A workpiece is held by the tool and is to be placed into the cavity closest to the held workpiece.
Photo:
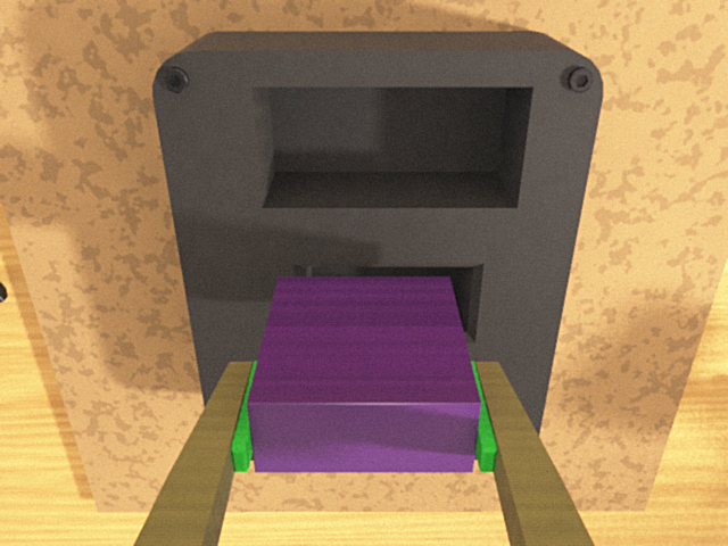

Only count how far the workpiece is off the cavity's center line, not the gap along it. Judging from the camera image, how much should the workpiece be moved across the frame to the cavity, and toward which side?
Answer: 5.6 mm toward the right
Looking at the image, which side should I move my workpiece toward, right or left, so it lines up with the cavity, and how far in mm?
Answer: Right, 5.6 mm
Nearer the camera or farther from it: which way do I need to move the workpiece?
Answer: Farther from it.
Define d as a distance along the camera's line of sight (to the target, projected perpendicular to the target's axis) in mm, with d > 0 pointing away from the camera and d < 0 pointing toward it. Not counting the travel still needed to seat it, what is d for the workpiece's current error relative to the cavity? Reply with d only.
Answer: -6.6
